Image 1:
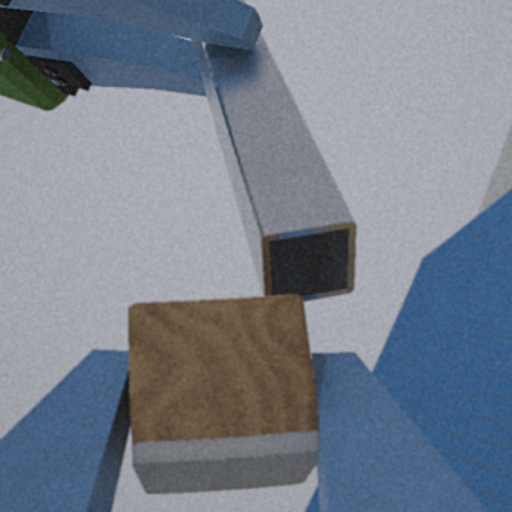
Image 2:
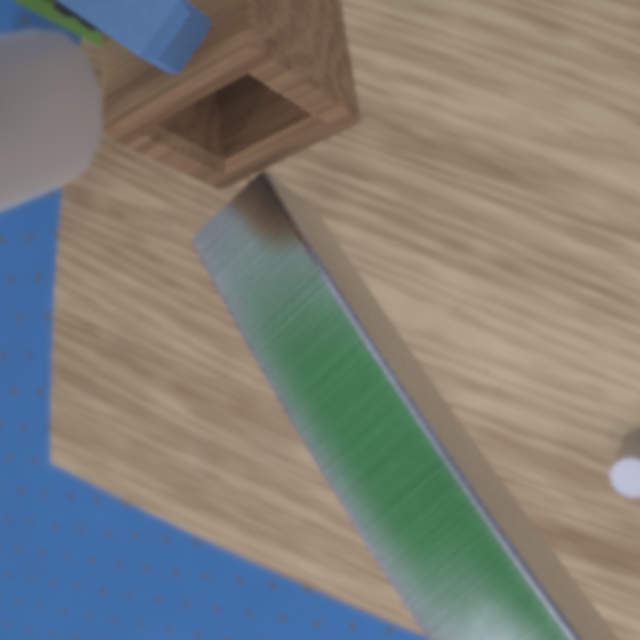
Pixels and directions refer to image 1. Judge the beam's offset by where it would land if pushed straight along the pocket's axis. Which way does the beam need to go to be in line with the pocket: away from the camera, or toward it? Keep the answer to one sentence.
It needs to go away from the camera.

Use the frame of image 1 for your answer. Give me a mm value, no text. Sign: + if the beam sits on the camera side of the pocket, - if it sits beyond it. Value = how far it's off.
7.3

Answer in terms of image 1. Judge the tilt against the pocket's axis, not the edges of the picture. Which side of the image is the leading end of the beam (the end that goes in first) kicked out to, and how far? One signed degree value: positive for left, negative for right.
-6.6°

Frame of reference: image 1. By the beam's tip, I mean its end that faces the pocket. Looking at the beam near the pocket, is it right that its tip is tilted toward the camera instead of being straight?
Yes

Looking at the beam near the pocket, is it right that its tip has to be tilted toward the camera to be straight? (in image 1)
No

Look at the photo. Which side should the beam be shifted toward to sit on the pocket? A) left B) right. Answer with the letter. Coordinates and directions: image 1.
A
